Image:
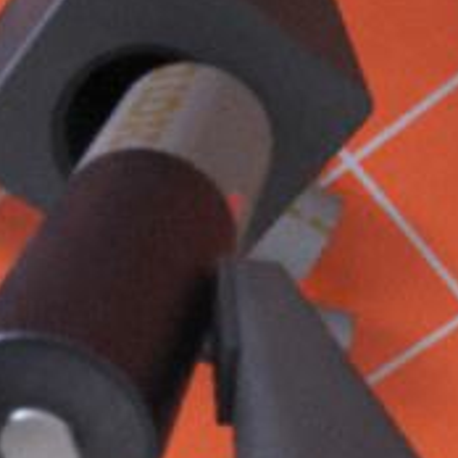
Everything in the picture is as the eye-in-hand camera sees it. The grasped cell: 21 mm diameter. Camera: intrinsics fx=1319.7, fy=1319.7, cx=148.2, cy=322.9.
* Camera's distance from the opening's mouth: 17.7 cm
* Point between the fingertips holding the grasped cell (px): (95, 287)

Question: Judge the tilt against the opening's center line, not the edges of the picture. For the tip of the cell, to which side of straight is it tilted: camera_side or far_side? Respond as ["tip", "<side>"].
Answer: ["tip", "far_side"]

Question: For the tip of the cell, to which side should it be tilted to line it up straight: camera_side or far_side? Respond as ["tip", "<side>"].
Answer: ["tip", "camera_side"]
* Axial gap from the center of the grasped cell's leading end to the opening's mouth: 2 mm

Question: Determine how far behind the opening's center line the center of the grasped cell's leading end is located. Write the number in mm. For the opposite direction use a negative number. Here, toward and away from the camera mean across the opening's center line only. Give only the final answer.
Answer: 0
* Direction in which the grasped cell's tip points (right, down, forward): [0.22, -0.49, 0.85]
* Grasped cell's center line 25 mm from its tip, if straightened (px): (198, 228)
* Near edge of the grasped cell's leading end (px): (192, 62)

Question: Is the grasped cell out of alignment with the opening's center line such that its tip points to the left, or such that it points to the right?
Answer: Right
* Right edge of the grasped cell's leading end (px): (272, 143)
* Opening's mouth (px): (146, 137)
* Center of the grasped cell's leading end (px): (192, 139)
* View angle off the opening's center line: 24°
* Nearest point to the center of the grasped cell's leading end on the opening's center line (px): (146, 143)
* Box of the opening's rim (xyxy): [63, 57, 229, 211]
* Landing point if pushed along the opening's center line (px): (192, 133)
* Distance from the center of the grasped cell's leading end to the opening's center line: 6 mm
